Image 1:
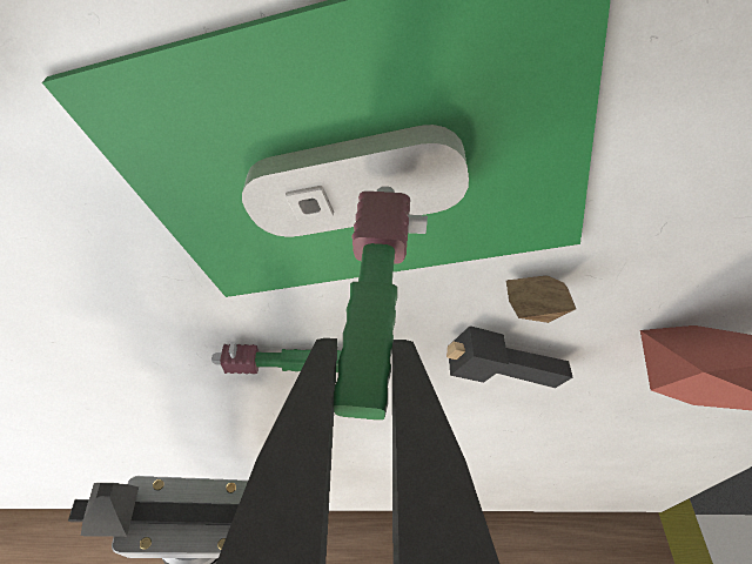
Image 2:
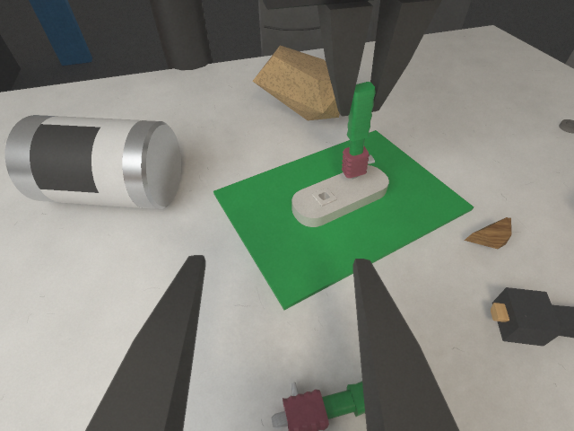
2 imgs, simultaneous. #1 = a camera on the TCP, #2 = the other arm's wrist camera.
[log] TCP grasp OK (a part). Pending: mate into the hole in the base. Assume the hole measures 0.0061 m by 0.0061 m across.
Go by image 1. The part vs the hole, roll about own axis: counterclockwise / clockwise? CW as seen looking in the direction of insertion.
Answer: clockwise

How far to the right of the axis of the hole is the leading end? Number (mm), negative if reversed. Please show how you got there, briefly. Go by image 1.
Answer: Leading end at (386, 190), hole at (309, 206)
Gap along the axis ≈ 2.7 mm
Pushed straight in, it lands at (386, 184)
Its miss has a component of 74.8 px right
Scale that way ≈ 3.24 px/mm
Offset = 74.8 / 3.24 = 23.1 mm
Final answer: 23.1

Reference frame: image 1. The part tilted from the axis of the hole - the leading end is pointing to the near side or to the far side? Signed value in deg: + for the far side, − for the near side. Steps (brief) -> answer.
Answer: Leading end at (386, 190)
50 mm back along its center line: (368, 340)
If it were straight, that would be at (387, 335)
The difference has a component of 7.5 px to the far side
At about 2.2 px/mm, that's 7.5 / 2.2 = 3.4 mm
Its tail end leans asin(3.4 / 50) = 4° that way, so its leading end points to the near side
Final answer: -4

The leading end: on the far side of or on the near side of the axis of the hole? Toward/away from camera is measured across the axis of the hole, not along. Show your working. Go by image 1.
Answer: Image 1: leading end at (386, 190), hole at (309, 206)
Image 2: leading end at (353, 176), hole at (324, 195)
Let g be the gap along the axis, d the offset away from image 1's camera, and s the offset to the right in image 1
s ≈ 23.1 mm
In image 1 it looks -8.1 mm out along the axis: 0.7 g + 0.71 d - 0.08 s = -8.1
In image 2 it looks 14.7 mm out along the axis: 0.71 g - 0.67 d + 0.22 s = 14.7
Solving: g = 2.7 mm, d = -11.5 mm
Final answer: near side

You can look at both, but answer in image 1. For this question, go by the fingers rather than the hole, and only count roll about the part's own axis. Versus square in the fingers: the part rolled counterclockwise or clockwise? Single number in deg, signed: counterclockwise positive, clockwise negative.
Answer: 3
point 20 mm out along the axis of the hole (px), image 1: (303, 254)
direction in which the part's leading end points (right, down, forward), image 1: [0.10, -0.82, 0.56]
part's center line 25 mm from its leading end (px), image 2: (356, 149)
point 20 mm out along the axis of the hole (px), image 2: (326, 172)
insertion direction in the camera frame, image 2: [0.01, 0.66, 0.75]
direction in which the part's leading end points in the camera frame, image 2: [0.08, 0.60, 0.80]
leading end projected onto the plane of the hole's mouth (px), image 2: (352, 179)

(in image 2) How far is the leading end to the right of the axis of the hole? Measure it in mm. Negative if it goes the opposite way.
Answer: 17.4

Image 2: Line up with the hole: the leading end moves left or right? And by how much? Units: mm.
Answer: left, 17.4 mm
